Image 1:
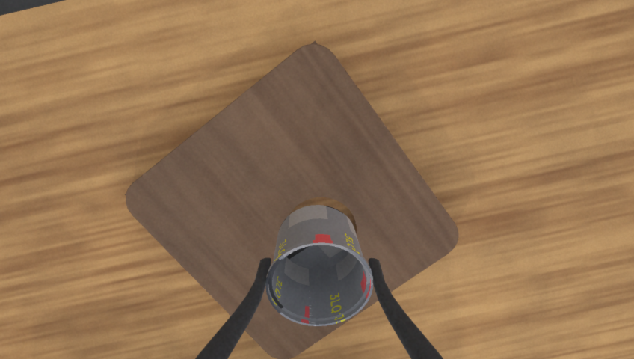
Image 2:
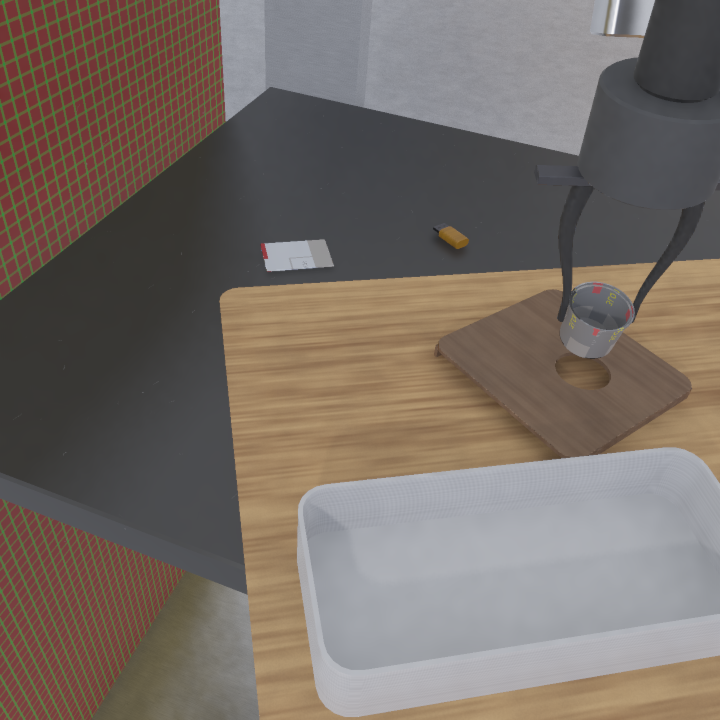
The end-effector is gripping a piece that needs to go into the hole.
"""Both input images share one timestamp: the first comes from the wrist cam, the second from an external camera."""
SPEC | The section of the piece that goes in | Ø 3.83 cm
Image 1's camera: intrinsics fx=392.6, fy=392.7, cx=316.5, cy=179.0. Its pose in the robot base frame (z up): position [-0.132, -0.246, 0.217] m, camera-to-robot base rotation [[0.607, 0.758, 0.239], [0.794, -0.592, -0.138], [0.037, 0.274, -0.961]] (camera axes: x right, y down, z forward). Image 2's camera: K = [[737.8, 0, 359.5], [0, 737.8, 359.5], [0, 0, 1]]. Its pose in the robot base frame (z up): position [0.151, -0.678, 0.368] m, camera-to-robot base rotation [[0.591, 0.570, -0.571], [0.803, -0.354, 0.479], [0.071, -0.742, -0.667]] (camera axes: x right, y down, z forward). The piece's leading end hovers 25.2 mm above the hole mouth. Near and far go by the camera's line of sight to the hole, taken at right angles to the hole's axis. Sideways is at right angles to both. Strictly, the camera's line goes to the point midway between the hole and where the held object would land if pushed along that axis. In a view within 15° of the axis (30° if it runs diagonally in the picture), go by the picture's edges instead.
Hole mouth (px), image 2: (582, 370)
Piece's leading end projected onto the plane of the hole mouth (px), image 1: (315, 219)
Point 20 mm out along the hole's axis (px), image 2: (590, 349)
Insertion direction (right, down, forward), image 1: [-0.04, -0.27, 0.96]
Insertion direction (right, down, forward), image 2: [-0.07, 0.74, 0.67]
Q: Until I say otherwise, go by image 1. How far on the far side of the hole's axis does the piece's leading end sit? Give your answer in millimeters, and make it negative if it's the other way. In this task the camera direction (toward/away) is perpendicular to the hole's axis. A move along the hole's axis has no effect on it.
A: -7.5
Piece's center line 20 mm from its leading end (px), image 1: (318, 264)
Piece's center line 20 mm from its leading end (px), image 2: (595, 319)
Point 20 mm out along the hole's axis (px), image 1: (322, 247)
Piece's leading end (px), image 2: (586, 337)
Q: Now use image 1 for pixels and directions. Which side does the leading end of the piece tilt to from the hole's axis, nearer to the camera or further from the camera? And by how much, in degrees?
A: 10.7° nearer
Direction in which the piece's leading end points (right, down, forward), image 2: [-0.07, 0.60, 0.79]
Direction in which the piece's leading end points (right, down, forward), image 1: [-0.04, -0.45, 0.89]
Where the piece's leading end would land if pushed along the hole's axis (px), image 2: (576, 363)
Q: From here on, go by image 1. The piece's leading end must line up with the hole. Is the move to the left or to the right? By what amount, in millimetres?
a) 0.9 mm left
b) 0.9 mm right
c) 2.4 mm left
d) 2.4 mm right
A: d
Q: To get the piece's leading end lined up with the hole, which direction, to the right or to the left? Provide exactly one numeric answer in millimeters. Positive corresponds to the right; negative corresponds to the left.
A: 2.4
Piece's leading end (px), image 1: (316, 238)
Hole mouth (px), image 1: (320, 231)
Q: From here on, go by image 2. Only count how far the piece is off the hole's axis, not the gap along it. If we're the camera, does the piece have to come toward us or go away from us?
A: toward us
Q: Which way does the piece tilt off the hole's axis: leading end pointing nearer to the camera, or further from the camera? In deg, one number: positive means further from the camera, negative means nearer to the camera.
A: 9.8
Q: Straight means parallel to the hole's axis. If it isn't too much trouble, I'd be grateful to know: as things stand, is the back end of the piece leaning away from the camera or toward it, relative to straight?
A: Toward
